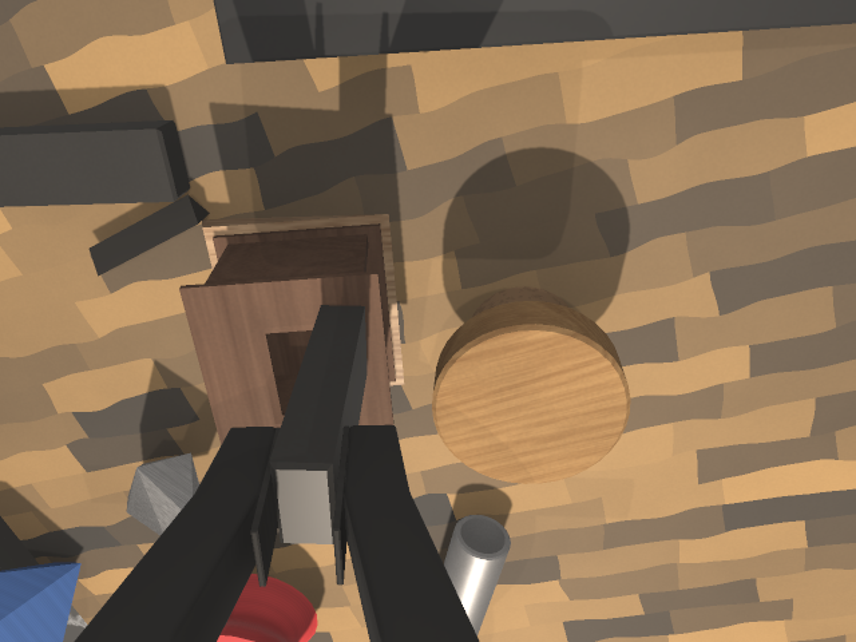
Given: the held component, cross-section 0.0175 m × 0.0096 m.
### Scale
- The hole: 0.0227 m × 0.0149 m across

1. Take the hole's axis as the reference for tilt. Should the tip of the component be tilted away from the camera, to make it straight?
Yes
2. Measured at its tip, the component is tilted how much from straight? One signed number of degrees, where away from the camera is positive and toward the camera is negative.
-2°
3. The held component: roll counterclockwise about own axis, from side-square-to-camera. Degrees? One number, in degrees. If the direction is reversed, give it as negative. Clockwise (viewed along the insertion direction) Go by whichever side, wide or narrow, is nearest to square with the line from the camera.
+14
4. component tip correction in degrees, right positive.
-3
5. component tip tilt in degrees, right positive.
3
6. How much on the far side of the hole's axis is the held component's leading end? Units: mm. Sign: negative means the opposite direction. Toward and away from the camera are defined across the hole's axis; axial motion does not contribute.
-12.0
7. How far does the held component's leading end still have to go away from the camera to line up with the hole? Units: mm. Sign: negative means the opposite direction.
+12.0
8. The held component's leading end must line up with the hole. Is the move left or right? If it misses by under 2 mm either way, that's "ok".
left
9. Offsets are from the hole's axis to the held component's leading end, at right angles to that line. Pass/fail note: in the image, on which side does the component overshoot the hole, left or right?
Right
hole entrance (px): (305, 375)
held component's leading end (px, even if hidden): (345, 338)
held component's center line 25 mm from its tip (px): (329, 405)
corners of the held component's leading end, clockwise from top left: (325, 306), (361, 307), (364, 367), (329, 367)
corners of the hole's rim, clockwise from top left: (264, 335), (331, 330), (343, 412), (281, 417)
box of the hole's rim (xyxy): [264, 330, 343, 417]
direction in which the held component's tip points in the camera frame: [0.02, -0.50, 0.86]
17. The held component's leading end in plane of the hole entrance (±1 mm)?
yes
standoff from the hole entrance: 0.6 mm
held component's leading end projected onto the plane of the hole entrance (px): (345, 336)
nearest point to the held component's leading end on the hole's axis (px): (305, 376)
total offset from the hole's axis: 14.1 mm
